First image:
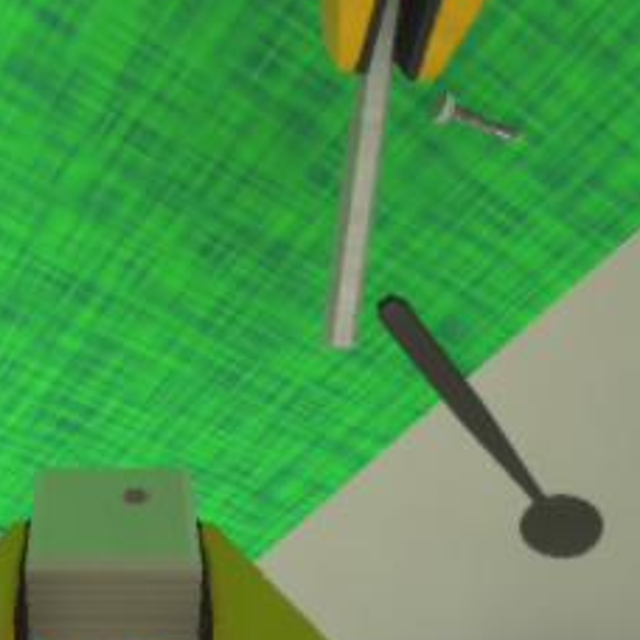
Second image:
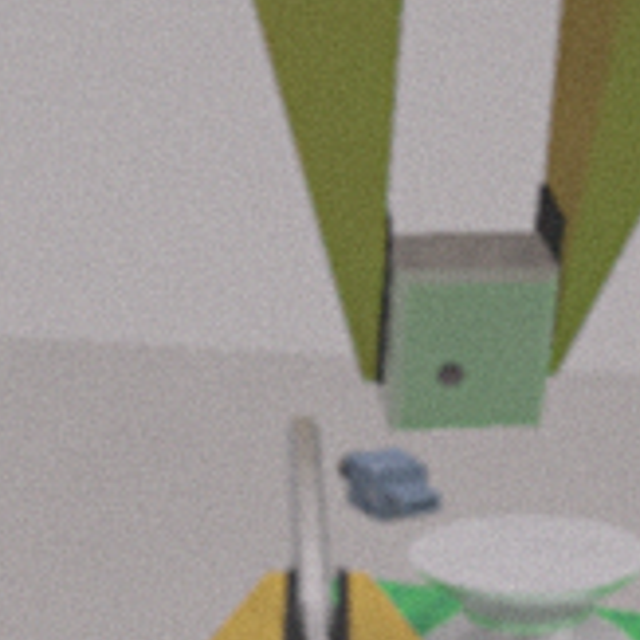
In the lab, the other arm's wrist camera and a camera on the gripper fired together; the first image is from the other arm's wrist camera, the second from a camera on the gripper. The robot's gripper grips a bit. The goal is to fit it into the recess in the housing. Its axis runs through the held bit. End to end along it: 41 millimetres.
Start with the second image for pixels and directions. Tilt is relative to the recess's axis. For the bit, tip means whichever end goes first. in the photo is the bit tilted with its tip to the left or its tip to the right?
right
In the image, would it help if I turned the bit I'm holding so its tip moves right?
No
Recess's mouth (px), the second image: [450, 375]
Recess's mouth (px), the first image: [135, 496]
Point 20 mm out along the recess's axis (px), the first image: [137, 373]
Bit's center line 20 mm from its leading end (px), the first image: [360, 177]
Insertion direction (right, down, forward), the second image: [-0.15, -0.57, 0.81]
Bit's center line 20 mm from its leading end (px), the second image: [309, 538]
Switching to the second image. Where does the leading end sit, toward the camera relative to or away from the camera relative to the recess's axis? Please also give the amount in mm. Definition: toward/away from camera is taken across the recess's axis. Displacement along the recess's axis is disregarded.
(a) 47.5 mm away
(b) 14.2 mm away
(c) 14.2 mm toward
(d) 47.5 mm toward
c
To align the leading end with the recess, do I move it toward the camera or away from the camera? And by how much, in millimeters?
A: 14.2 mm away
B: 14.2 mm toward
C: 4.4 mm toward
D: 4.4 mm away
A
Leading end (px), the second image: [302, 425]
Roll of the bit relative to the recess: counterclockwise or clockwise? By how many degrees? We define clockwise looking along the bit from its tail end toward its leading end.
Hard to tell from this view: somewhere between 6 deg clockwise and 30 deg counterclockwise. I'd look again from closer, or from another side.
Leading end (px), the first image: [337, 346]
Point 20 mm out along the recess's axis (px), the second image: [476, 439]
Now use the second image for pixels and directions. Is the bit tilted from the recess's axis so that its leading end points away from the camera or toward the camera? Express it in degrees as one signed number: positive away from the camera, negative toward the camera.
-13
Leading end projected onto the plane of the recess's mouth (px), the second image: [284, 336]
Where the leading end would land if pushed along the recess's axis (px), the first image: [311, 523]
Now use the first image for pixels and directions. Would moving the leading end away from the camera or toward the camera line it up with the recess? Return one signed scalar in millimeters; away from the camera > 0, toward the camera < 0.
3.8
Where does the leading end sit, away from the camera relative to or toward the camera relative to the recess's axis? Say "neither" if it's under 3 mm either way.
Toward
